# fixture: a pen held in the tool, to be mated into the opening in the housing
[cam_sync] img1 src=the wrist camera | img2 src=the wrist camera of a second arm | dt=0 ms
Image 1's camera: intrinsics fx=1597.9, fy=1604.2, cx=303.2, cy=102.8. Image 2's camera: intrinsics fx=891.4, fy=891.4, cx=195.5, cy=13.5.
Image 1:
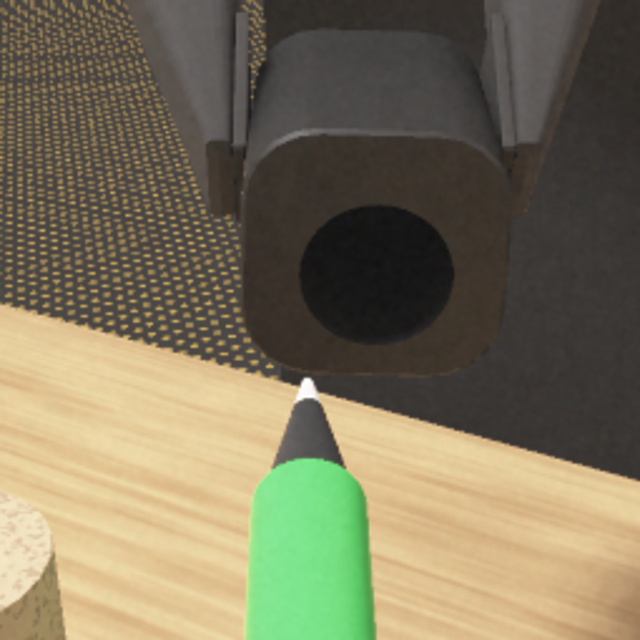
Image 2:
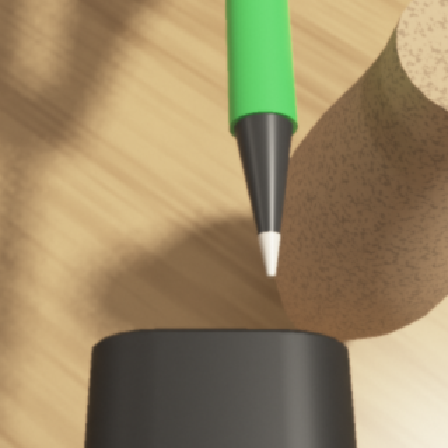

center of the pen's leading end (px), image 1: (307, 383)
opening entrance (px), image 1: (376, 276)
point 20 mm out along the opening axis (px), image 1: (383, 366)
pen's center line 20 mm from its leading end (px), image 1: (309, 492)
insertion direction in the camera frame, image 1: [0.01, -0.34, 0.94]
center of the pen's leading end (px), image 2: (271, 276)
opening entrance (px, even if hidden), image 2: (217, 369)
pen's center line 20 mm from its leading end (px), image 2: (264, 144)
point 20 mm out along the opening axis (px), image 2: (217, 214)
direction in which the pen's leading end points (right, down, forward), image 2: [0.00, 0.81, -0.59]
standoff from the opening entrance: 13.6 mm
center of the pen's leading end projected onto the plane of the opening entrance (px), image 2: (275, 381)
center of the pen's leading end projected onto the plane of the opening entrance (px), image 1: (308, 321)
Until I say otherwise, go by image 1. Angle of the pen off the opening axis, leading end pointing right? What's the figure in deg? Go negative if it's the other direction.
-1
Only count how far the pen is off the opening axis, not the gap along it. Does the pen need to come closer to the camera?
Yes.
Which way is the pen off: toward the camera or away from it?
Away from the camera, 5.3 mm.
